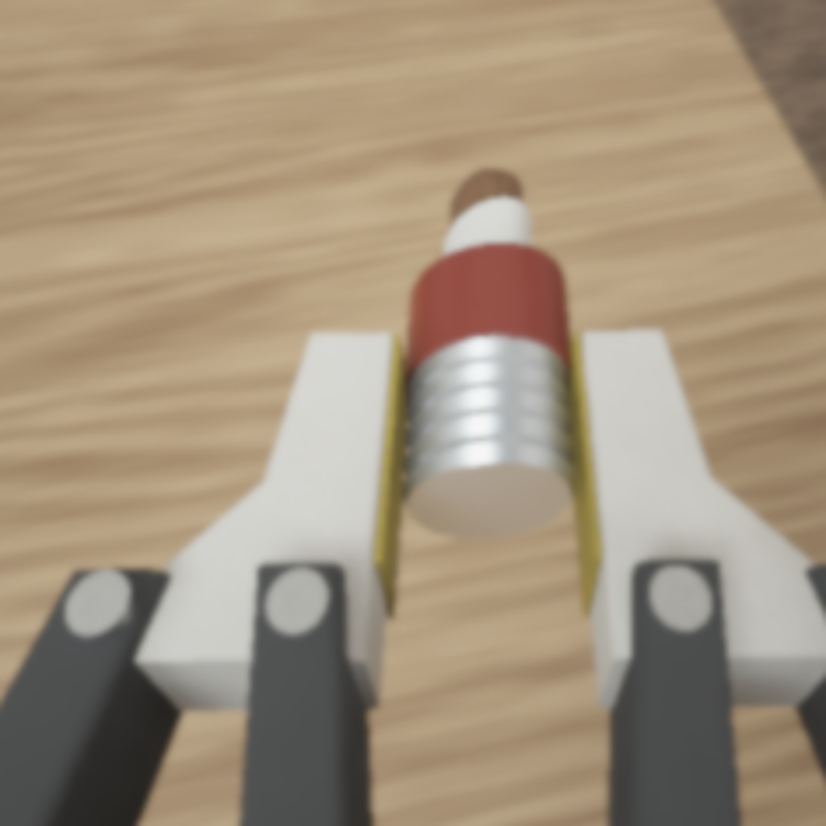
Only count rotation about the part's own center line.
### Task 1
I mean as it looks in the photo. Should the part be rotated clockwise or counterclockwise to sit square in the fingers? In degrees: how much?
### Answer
counterclockwise, 30°
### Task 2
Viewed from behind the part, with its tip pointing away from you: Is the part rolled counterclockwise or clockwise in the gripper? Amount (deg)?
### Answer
clockwise, 30°
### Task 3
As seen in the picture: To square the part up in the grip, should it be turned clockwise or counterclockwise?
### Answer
counterclockwise
